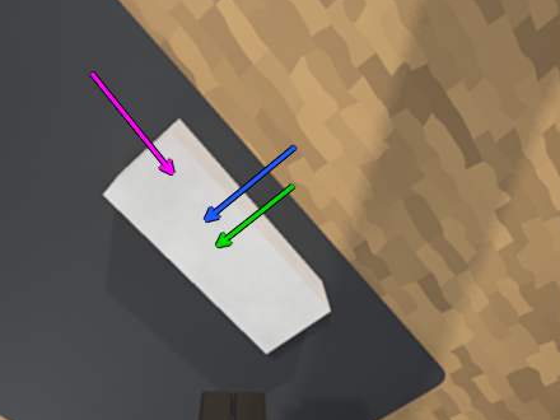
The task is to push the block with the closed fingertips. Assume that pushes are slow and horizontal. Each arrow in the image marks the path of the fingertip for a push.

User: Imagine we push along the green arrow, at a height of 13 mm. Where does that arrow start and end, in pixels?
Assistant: From (292, 186) to (218, 245)

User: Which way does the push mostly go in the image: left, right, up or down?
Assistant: left

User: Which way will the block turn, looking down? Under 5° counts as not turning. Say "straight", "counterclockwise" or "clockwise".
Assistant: straight
